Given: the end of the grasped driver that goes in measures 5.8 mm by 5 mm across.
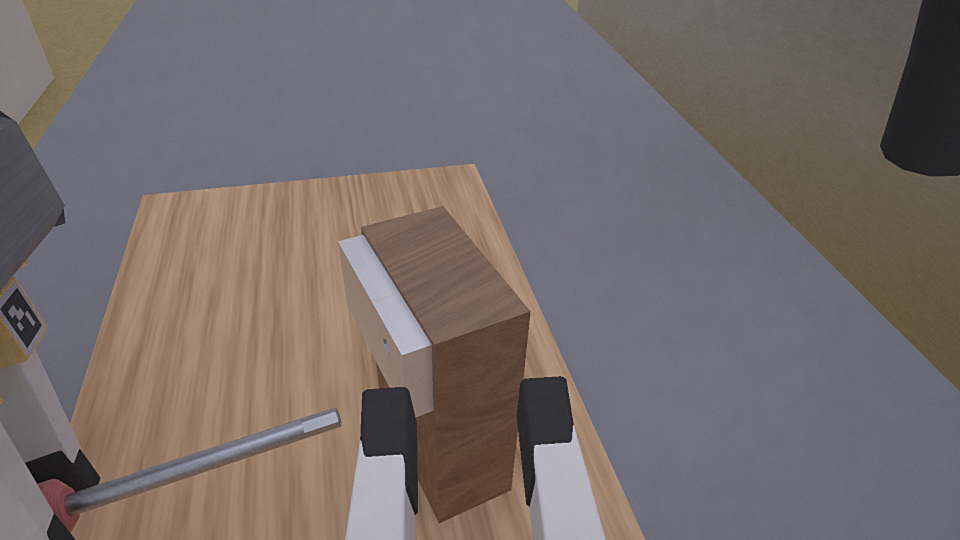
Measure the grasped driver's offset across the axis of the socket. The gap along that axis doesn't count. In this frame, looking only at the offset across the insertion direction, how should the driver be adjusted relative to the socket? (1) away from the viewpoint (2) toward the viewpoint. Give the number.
1

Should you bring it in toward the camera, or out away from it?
Out away from it

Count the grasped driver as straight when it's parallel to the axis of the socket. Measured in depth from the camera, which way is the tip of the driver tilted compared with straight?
Toward the camera

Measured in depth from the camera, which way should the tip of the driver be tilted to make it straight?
Away from the camera

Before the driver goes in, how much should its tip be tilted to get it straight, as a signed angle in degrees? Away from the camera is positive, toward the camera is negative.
+12°

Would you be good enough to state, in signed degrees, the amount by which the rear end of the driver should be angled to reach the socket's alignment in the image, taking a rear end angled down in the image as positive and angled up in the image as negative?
+2°

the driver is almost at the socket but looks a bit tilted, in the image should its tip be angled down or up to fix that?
its tip should be angled up.

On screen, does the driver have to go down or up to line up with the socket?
Up

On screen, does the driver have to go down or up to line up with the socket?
Up

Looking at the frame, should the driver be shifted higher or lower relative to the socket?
Higher
